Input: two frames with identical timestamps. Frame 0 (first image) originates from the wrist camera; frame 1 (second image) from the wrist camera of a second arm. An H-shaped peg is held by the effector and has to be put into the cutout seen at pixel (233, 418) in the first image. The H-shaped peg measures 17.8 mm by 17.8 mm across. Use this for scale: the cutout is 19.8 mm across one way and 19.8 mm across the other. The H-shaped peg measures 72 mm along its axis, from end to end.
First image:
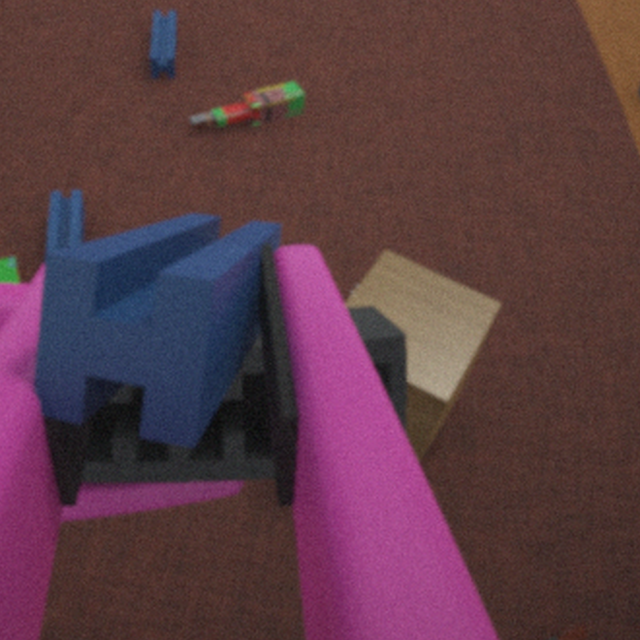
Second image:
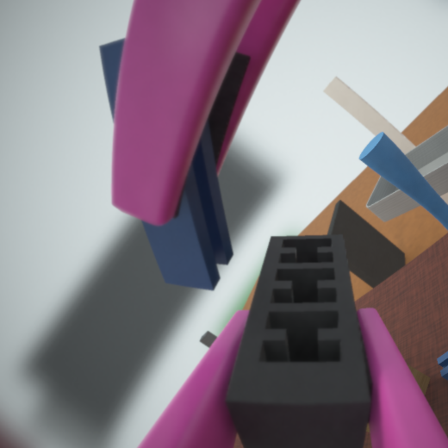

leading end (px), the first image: (231, 263)
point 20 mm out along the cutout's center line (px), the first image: (235, 453)
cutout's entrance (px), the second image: (304, 284)
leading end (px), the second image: (200, 268)
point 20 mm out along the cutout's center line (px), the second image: (301, 227)
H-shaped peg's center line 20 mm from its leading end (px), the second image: (184, 217)
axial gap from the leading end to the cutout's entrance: 0.55 cm
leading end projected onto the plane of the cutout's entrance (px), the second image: (203, 282)
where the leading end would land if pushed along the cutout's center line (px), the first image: (231, 259)

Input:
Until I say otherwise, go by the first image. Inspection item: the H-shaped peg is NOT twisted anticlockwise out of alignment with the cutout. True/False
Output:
True

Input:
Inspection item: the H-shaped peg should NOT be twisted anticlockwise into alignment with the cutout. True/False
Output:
False

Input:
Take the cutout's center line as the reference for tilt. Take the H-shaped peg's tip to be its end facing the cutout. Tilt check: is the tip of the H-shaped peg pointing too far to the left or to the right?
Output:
right

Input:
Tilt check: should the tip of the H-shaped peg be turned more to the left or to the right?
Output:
left

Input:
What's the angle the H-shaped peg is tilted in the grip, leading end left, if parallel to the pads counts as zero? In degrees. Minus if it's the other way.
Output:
-10

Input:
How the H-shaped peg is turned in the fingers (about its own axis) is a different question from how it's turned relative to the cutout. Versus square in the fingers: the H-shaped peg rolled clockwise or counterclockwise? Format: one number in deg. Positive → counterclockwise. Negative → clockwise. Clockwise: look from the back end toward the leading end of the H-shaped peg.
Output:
-8

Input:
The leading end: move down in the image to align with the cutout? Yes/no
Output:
yes

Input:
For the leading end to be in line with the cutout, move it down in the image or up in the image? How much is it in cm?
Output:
down, 3.43 cm
